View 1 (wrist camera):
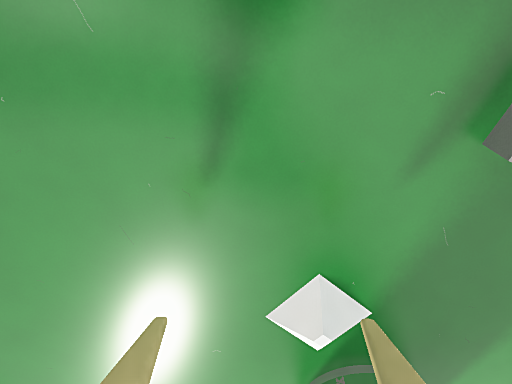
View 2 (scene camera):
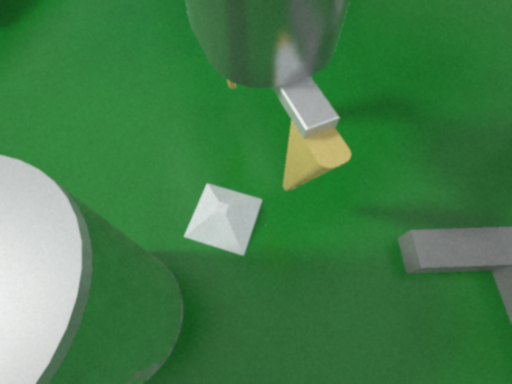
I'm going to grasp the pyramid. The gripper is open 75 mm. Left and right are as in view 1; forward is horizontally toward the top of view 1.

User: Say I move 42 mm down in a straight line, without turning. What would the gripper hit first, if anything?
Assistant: The table
